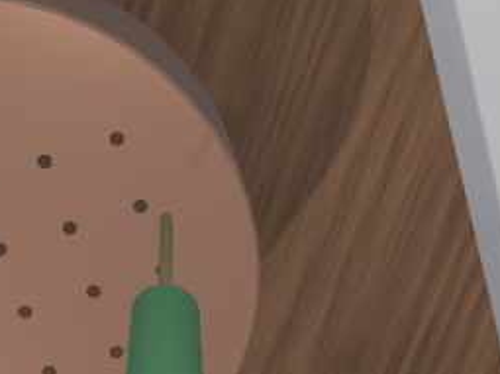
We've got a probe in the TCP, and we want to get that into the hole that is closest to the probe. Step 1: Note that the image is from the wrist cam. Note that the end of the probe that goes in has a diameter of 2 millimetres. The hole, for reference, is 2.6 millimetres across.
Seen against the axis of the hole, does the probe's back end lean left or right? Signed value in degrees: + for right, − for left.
-3

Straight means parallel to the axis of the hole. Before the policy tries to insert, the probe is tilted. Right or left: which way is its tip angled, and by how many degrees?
Right, 3 degrees

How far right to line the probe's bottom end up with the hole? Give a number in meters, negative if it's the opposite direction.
-0.004

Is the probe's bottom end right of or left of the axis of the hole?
Right

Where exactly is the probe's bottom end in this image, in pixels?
(166, 212)

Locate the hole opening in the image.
(140, 206)

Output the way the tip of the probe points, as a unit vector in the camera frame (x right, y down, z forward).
[0.02, -0.33, 0.94]

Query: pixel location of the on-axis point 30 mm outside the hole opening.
(144, 280)

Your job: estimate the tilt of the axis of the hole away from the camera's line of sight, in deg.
22°

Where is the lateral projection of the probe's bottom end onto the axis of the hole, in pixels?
(140, 214)

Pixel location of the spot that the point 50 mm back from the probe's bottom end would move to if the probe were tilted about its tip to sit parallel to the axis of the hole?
(182, 359)

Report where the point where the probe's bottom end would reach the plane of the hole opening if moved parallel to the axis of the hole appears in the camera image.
(165, 204)
